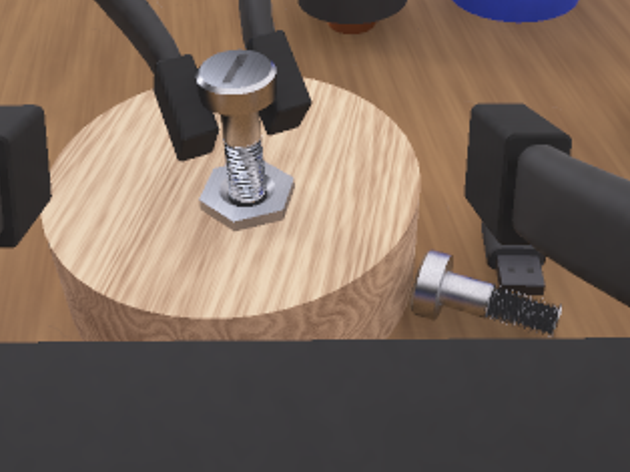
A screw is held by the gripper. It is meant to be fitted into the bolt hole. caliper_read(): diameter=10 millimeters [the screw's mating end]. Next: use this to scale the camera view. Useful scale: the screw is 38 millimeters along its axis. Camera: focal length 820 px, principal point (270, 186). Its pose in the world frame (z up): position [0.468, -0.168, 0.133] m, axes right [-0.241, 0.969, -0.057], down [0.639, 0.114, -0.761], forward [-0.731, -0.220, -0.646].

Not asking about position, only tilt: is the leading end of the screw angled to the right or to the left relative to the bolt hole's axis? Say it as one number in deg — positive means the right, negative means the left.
0

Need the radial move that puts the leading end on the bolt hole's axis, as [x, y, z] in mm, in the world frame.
[-3.8, -1.4, 0.0]
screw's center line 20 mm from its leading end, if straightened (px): (241, 130)
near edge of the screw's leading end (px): (248, 203)

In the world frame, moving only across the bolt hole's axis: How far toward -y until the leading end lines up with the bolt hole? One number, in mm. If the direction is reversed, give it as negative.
1.4
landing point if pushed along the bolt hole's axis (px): (248, 198)

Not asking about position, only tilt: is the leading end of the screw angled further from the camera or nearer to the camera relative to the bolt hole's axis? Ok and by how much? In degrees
0°

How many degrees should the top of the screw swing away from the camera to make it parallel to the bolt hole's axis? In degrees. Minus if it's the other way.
0
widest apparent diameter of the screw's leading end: 36 px
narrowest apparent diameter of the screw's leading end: 23 px

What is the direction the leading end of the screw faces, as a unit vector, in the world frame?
[0.00, 0.00, -1.00]

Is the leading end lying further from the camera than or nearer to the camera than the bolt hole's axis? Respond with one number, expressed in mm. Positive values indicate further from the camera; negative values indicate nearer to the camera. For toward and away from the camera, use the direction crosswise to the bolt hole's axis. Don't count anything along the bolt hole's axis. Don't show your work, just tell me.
-4.0

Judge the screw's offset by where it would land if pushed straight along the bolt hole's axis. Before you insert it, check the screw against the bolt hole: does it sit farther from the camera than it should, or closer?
Closer

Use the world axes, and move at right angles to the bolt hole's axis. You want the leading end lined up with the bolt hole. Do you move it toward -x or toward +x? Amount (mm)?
-x, 3.8 mm
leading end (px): (247, 191)

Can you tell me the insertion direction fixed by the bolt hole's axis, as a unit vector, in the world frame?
[0.00, 0.00, -1.00]
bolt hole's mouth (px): (247, 188)
